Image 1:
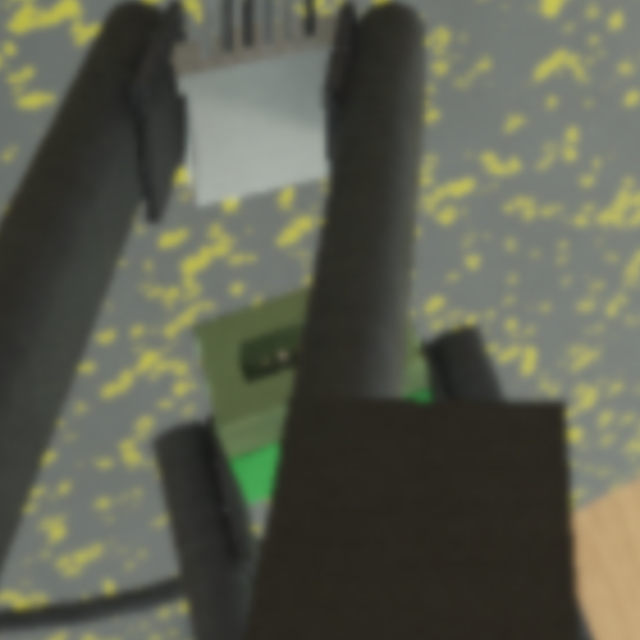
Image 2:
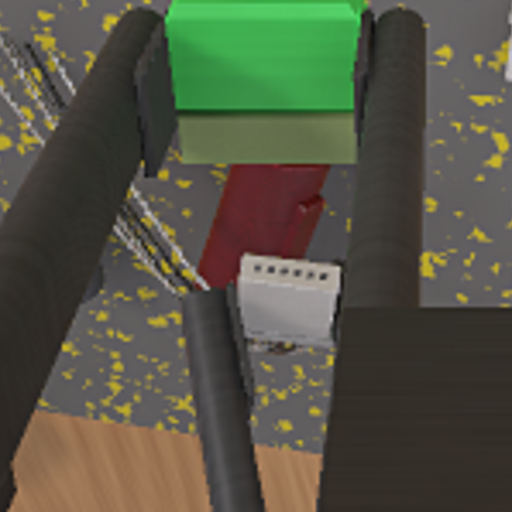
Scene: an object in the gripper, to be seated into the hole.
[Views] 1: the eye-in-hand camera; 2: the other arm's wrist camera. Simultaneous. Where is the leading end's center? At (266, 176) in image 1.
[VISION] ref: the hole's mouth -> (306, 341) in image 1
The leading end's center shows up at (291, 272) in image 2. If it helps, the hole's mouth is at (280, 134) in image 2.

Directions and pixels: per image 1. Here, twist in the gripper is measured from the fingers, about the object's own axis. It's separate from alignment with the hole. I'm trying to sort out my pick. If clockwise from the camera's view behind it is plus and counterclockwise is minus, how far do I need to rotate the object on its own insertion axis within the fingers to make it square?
21°
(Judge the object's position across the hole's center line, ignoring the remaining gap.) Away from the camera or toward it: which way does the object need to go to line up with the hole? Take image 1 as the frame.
toward
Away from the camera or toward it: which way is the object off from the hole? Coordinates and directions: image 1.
away
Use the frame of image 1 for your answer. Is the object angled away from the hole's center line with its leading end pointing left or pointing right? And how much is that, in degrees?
Left, 9°
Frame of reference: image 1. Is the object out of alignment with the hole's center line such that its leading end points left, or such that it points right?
Left
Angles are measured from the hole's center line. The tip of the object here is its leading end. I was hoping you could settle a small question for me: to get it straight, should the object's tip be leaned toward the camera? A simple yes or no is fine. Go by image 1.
No
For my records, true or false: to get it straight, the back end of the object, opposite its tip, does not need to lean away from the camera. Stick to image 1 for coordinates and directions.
True
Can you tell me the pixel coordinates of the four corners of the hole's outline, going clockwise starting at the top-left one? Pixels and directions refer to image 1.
(234, 344), (366, 298), (378, 338), (245, 385)
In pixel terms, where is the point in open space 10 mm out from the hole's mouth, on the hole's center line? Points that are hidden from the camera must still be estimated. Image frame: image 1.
(295, 301)
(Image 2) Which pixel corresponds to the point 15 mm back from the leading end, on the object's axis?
(283, 322)
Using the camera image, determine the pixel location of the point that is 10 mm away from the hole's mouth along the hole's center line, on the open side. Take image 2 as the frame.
(284, 192)
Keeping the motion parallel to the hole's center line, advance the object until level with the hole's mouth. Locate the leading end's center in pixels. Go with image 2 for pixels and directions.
(279, 115)
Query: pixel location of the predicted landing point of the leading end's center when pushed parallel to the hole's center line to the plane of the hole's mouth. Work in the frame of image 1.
(303, 304)
